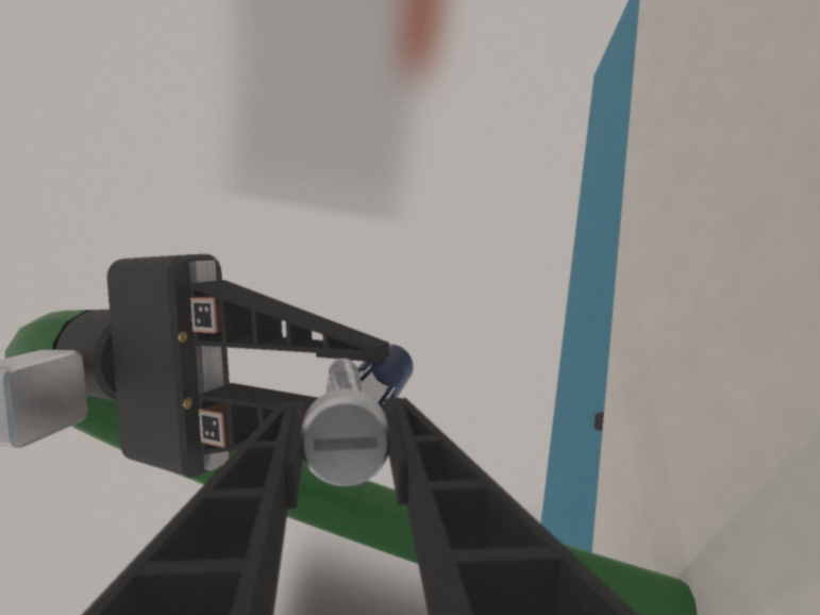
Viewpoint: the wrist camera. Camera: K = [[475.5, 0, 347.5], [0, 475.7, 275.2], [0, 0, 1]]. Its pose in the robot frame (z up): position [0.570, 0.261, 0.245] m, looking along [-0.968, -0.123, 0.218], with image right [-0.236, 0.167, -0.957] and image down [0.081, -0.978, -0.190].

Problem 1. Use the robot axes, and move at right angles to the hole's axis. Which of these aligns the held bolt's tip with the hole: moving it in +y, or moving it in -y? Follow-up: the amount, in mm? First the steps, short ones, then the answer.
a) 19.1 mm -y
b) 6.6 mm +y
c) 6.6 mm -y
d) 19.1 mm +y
Move right ≈ 9.1 mm, along [0.06, 0.17, -0.98]
Move down in the image ≈ 8.3 mm, along [0.01, -0.98, -0.17]
y: 9.1 × 0.17 + 8.3 × -0.98 = -6.6 mm
Final answer: c

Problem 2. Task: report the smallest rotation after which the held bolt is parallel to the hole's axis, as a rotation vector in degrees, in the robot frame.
[0, -18, -4]

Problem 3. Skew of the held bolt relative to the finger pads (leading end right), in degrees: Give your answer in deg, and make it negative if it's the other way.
0

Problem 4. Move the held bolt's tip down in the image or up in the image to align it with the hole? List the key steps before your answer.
Leading end at [343, 373], hole at [368, 393]
Gap along the axis ≈ 4.0 mm
Pushed straight in, it lands at [346, 370]
Its miss has a component of 20.8 px up in the image
Scale that way ≈ 2.5 px/mm
Offset = 20.8 / 2.5 = 8.3 mm
Final answer: down

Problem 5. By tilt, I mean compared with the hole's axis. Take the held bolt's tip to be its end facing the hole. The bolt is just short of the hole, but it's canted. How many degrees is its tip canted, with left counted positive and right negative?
+18°

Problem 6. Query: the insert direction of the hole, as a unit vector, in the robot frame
[-1.00, 0.00, -0.06]

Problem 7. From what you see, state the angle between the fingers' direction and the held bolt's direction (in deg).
8°

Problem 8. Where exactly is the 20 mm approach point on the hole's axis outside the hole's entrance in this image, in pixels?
[353, 410]

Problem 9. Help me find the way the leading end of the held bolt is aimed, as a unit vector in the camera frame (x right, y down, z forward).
[-0.02, -0.06, 1.00]

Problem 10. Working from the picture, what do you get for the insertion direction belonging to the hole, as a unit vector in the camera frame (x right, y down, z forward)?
[0.30, -0.07, 0.95]
